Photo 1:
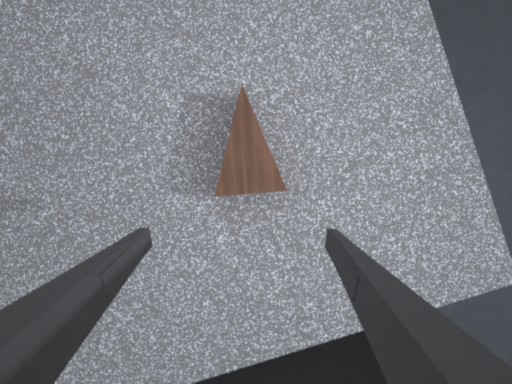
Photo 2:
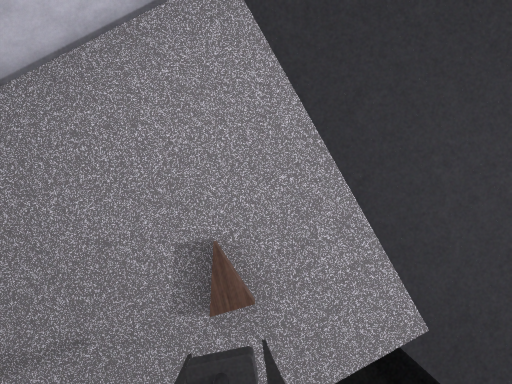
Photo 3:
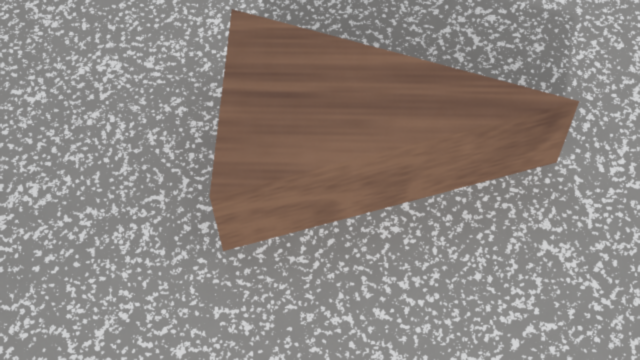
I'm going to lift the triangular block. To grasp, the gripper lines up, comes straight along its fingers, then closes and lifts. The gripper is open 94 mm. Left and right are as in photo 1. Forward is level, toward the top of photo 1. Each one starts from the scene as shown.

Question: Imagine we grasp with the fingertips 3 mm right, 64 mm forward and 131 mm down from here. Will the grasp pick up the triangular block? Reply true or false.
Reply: true

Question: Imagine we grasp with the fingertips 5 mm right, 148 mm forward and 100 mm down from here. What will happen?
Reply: The fingers miss it, and close on air.

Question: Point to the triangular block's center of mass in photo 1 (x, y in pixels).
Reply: (248, 159)

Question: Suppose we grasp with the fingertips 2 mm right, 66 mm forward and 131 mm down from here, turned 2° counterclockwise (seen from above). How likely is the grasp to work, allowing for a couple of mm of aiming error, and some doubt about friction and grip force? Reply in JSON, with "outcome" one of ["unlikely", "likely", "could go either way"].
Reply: {"outcome": "likely"}

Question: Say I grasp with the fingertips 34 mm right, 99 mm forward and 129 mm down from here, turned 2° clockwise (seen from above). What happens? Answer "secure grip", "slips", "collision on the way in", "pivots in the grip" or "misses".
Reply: collision on the way in

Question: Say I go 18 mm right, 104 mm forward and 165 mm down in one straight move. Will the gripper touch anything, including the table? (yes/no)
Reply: yes

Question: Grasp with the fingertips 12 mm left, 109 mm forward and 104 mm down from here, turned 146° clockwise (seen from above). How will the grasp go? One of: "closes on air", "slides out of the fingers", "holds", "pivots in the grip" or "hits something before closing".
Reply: slides out of the fingers

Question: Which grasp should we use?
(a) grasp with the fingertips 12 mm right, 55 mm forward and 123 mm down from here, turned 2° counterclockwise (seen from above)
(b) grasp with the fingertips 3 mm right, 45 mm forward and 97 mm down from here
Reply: (a)

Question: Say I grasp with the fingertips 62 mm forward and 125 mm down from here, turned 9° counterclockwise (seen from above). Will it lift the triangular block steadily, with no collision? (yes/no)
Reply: yes

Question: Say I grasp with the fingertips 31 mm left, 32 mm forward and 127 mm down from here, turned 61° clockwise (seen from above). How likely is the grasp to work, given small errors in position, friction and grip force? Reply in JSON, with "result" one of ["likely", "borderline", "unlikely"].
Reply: {"result": "borderline"}

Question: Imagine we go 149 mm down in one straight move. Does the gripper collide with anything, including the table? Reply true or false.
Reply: true

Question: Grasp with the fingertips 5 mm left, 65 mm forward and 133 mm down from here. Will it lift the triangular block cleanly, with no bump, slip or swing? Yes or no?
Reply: Yes

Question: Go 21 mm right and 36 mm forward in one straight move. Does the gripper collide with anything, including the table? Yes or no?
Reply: No

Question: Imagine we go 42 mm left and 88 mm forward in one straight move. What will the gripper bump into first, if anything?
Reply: Nothing
